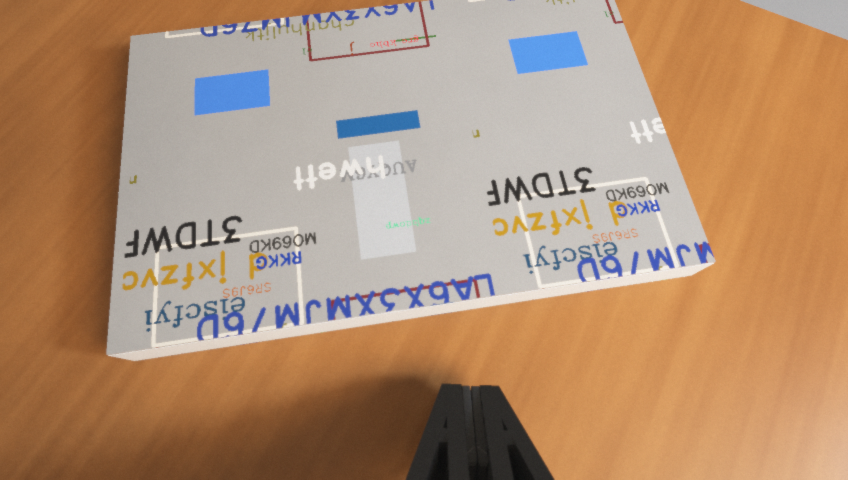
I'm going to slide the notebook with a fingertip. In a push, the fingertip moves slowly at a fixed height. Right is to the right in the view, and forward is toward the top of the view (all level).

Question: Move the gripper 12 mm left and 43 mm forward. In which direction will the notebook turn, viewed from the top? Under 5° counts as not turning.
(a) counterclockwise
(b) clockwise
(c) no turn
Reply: c
